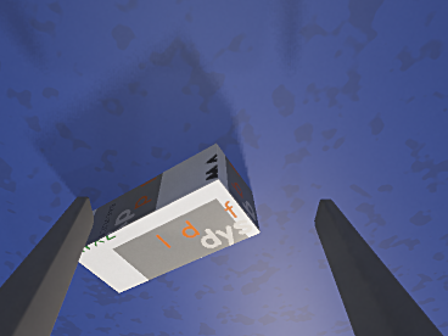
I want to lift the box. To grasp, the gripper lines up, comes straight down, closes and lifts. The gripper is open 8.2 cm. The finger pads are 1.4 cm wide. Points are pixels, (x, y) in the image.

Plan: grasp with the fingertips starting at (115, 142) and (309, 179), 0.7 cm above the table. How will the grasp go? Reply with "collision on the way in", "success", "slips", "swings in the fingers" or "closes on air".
slips
